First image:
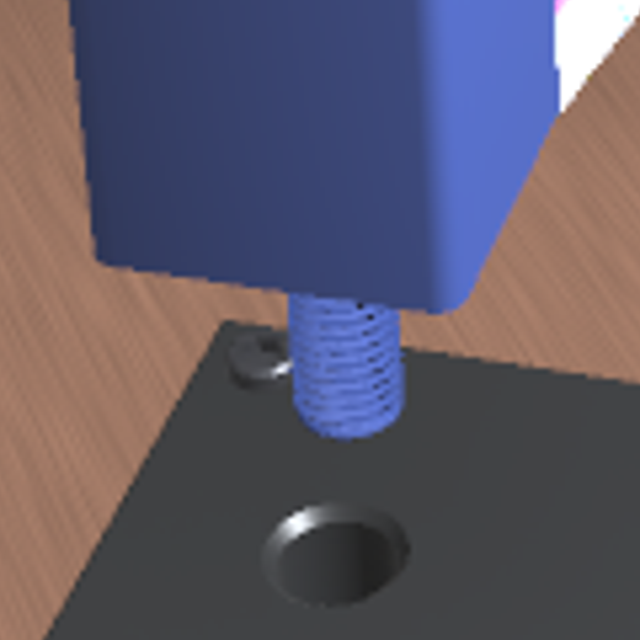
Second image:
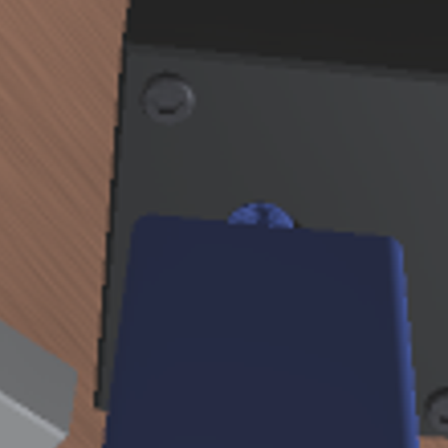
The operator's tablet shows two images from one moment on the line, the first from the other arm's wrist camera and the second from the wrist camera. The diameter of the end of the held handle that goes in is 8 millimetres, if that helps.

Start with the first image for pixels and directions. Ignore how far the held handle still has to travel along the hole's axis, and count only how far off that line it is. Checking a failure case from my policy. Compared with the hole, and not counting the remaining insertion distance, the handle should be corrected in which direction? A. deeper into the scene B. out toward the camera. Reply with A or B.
B
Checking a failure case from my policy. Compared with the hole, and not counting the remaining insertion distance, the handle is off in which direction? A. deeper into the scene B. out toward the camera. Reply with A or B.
A
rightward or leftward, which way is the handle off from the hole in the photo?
rightward
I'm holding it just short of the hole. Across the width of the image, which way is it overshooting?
To the right.
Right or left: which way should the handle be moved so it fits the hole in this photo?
left
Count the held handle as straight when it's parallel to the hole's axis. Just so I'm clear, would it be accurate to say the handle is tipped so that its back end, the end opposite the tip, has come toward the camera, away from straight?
No
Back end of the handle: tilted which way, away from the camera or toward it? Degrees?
Away from the camera, 1.6°
